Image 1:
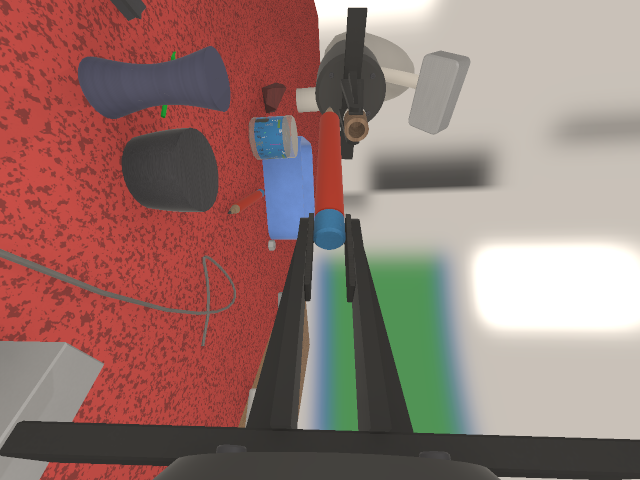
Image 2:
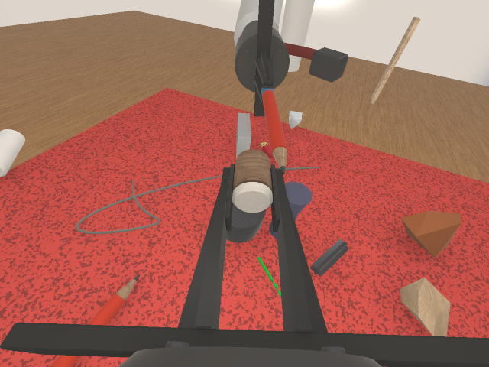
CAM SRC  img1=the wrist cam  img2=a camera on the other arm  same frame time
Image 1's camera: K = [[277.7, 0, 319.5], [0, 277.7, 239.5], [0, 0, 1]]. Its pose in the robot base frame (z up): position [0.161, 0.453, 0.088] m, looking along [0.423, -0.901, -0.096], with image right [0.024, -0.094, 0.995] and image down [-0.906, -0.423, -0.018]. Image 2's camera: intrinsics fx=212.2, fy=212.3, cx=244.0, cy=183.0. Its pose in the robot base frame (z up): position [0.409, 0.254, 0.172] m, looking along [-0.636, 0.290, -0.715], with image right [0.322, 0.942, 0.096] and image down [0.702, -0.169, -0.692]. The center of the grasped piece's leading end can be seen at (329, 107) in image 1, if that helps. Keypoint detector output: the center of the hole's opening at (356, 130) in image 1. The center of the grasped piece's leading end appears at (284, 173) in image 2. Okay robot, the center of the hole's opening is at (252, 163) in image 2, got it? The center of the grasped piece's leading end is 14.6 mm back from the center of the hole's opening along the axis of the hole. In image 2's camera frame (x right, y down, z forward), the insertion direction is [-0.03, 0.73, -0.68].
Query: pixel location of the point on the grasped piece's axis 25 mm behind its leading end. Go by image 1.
(329, 123)
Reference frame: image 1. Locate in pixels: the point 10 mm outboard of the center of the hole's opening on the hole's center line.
(357, 135)
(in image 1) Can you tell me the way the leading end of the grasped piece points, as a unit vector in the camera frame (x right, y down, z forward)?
[0.02, -0.74, 0.68]
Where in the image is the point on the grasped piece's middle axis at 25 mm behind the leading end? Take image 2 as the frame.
(279, 149)
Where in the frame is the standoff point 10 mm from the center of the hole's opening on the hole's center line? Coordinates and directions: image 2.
(252, 151)
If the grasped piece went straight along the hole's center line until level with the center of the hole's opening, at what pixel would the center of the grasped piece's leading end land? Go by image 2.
(286, 190)
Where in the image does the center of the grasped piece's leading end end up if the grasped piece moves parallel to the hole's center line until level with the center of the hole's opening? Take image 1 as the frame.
(329, 99)
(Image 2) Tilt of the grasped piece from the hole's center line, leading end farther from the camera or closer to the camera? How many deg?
1° farther
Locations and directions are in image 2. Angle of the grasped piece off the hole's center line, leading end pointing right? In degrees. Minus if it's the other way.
3
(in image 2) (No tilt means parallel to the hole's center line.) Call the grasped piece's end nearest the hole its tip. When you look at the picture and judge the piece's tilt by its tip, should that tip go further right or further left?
The tip should go further left.
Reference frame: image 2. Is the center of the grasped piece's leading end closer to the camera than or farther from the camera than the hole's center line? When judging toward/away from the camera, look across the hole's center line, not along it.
farther
